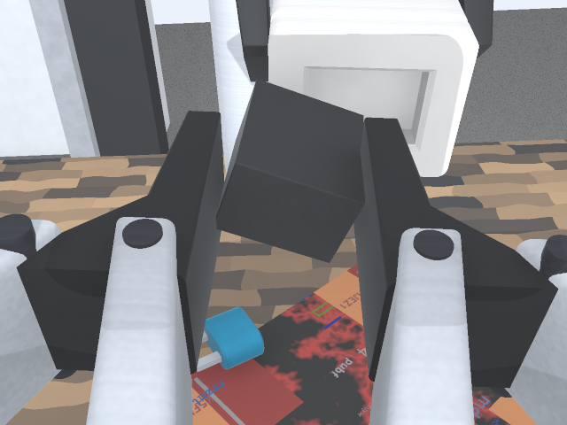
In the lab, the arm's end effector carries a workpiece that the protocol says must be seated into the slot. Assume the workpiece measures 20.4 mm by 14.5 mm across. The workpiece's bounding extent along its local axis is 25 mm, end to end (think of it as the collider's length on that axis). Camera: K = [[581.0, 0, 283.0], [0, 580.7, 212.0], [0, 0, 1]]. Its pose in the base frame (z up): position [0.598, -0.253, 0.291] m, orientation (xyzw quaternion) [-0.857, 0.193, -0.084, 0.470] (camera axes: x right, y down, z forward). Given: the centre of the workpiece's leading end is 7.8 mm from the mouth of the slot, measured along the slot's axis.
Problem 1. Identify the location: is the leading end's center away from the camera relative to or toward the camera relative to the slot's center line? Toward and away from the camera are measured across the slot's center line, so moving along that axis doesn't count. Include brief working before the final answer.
Leading end at [297, 127], slot at [364, 111]
Gap along the axis ≈ 7.8 mm
Pushed straight in, it lands at [298, 105]
Its miss has a component of 10.2 px toward the camera
Scale that way ≈ 4.34 px/mm
Offset = 10.2 / 4.34 = 2.4 mm
Answer: Toward

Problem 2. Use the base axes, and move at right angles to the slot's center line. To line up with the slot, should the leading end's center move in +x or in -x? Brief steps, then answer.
Move right ≈ 13.1 mm, along [0.89, -0.45, 0.06]
Move away from the camera ≈ 2.3 mm, along [0.12, 0.12, -0.99]
x: 13.1 × 0.89 + 2.3 × 0.12 = 11.9 mm
Answer: +x

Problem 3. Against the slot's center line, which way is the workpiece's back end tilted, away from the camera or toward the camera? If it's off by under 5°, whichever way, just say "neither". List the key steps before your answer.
Leading end at [297, 127]
20 mm back along its center line: [288, 196]
If it were straight, that would be at [295, 197]
The difference has a component of 1.2 px toward the camera
At about 4.68 px/mm, that's 1.2 / 4.68 = 0.3 mm
Its back end leans asin(0.3 / 20) = 1° that way, so its leading end points away from the camera
Answer: neither

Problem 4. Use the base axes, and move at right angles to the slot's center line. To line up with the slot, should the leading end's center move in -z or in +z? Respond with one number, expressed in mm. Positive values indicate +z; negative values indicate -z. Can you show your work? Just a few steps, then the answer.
Move right ≈ 13.1 mm, along [0.89, -0.45, 0.06]
Move away from the camera ≈ 2.3 mm, along [0.12, 0.12, -0.99]
z: 13.1 × 0.06 + 2.3 × -0.99 = -1.5 mm
Answer: -1.5

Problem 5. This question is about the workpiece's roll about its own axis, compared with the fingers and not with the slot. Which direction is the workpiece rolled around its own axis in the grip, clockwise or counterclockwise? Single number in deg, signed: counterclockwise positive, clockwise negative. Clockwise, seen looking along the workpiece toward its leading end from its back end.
-17

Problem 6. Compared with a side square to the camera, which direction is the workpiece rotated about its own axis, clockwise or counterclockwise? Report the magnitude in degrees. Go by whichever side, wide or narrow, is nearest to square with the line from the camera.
13° clockwise

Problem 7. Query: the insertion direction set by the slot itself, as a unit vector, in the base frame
[0.44, 0.88, 0.16]

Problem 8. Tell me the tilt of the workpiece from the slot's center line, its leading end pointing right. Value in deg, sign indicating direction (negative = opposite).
3

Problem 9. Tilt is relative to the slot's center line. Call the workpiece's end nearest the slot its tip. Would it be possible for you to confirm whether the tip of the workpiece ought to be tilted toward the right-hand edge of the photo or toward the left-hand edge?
It ought to be tilted toward the left-hand edge.

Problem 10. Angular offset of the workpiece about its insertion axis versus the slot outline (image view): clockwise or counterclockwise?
clockwise
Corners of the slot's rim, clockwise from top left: [309, 71], [430, 74], [415, 147], [305, 144]
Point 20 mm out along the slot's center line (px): [373, 174]
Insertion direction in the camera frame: [0.03, -0.67, 0.74]
